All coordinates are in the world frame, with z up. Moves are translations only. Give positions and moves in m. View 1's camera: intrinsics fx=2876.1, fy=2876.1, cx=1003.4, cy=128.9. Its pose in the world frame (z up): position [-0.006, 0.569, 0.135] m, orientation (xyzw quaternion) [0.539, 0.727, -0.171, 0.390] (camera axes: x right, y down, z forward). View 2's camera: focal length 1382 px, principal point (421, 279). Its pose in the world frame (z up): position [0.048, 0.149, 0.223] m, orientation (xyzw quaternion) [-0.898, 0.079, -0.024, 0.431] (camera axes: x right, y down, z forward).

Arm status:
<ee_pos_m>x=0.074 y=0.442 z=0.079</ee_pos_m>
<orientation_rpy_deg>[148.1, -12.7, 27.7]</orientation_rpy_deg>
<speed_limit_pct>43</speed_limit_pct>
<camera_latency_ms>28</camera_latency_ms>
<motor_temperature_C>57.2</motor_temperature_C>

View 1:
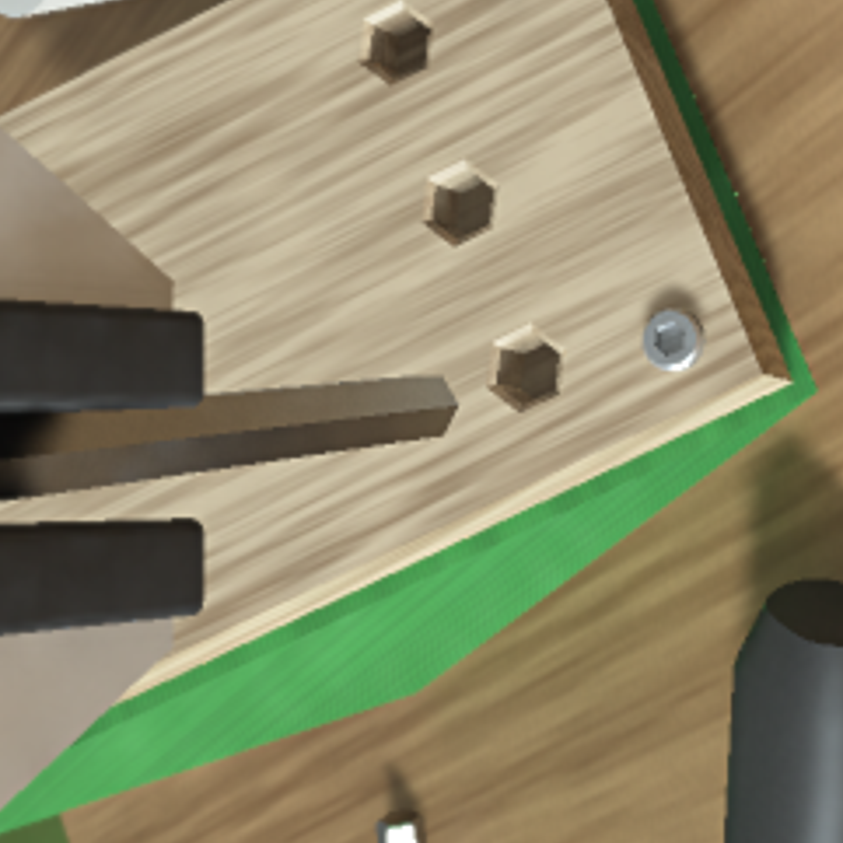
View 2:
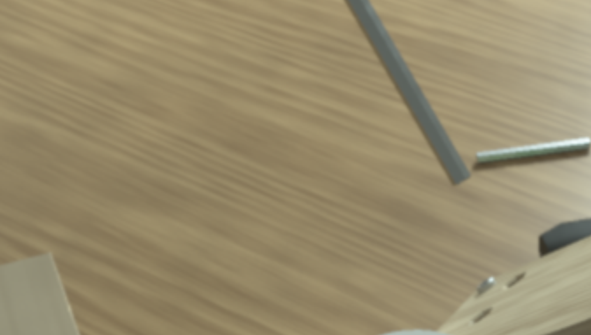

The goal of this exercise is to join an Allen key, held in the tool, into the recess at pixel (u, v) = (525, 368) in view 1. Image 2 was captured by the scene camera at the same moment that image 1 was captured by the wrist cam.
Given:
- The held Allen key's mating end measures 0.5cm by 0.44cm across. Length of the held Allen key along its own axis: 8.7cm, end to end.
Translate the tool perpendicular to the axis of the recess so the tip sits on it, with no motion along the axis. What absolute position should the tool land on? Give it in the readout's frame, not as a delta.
x=0.071 y=0.438 z=0.079
